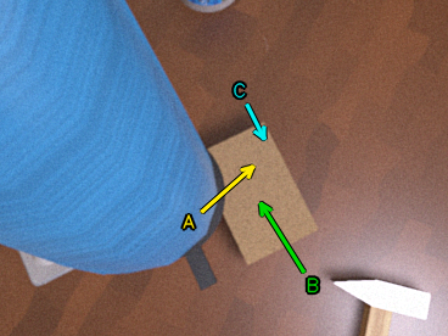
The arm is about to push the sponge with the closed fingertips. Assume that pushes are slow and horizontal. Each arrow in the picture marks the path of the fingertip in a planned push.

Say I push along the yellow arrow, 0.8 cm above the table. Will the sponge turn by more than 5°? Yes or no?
Yes
